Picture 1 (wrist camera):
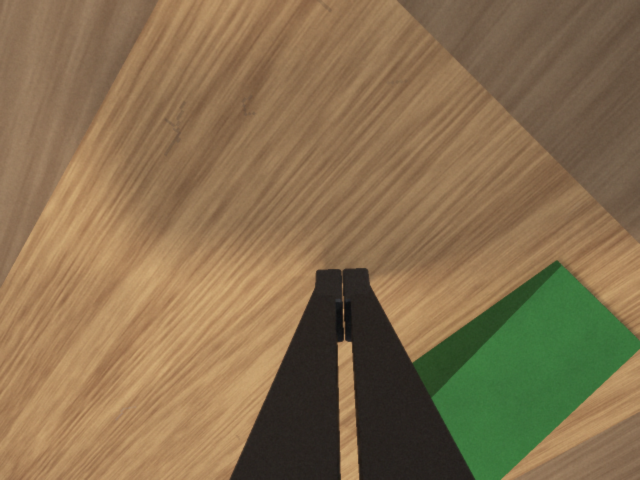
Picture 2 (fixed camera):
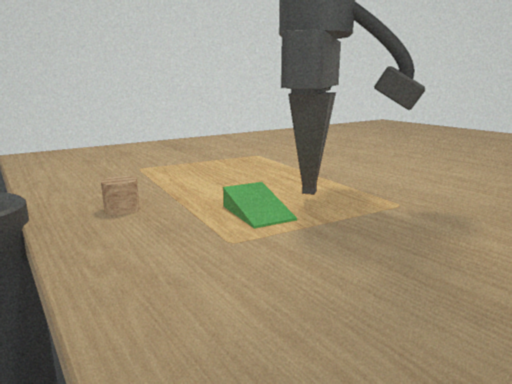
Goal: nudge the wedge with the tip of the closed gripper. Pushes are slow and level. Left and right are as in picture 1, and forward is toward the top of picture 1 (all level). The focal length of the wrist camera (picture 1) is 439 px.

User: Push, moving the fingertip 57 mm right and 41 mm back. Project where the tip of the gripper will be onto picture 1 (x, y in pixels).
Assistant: [514, 392]

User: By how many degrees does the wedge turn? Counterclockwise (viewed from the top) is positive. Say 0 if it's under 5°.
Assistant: -26
